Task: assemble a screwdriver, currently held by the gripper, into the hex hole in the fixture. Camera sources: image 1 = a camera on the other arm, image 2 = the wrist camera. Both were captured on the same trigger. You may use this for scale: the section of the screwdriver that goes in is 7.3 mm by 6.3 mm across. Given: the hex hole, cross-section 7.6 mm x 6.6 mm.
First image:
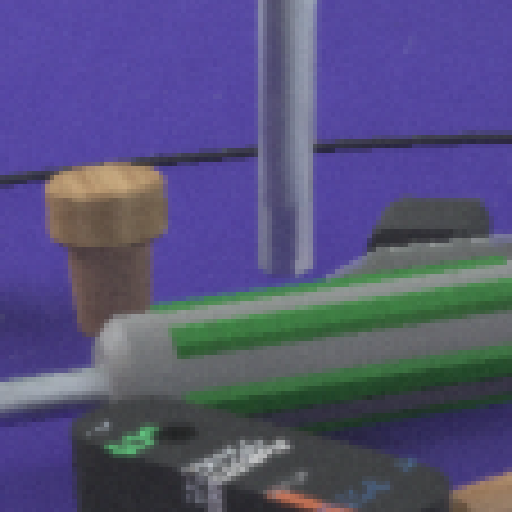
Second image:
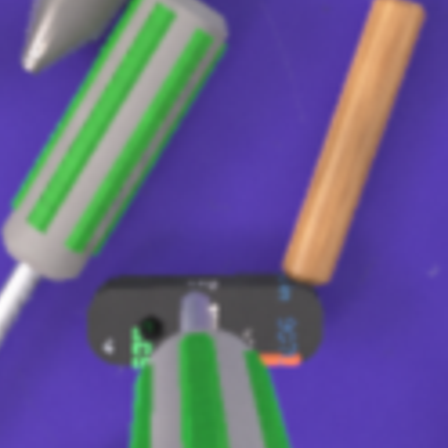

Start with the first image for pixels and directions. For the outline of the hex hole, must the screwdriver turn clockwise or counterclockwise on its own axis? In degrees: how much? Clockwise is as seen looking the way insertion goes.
Unclear from this view: somewhere between 9.0° clockwise and 21.0° counterclockwise. A closer look or another angle would help.
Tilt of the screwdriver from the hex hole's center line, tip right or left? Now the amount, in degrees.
Left, 1.6°
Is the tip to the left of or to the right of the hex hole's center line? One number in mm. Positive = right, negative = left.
16.2
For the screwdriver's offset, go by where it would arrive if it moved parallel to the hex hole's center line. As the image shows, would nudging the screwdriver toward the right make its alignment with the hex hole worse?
Yes
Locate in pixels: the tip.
(285, 270)
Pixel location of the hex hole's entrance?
(175, 433)
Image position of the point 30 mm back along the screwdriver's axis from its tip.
(287, 50)
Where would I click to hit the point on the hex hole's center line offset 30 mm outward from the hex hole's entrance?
(165, 231)
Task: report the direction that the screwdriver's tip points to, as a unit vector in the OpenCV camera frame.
[0.04, 0.88, 0.47]
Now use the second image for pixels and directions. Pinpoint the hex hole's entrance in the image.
(151, 328)
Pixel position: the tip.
(195, 305)
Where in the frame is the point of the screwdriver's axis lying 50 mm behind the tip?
(201, 363)
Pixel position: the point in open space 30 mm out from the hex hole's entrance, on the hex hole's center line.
(145, 360)
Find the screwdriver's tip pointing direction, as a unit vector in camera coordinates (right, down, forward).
[0.03, -0.28, 0.96]
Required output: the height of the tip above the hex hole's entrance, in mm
23.2 mm
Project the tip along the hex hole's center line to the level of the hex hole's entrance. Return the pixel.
(197, 284)
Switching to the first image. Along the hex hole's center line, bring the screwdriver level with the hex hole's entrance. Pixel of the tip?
(288, 425)
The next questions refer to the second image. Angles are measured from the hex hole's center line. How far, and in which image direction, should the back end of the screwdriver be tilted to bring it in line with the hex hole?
2.1° to the left
